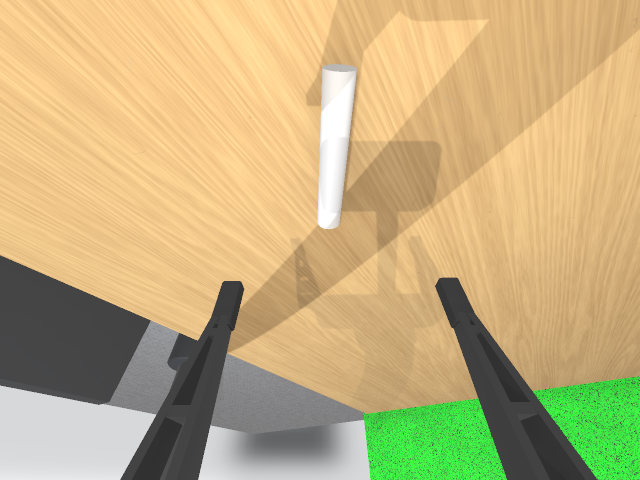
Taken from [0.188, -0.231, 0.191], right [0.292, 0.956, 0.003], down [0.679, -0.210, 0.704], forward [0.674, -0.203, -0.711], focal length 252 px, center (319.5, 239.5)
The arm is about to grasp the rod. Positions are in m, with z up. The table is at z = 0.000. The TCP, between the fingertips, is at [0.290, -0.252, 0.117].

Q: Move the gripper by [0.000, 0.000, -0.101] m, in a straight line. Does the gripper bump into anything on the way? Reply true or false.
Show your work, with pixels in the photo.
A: Path of the gripper's tip: [339, 283] to [331, 176]
Height above the table: 0.117 m to 0.016 m
Nothing is in the way.
Answer: false
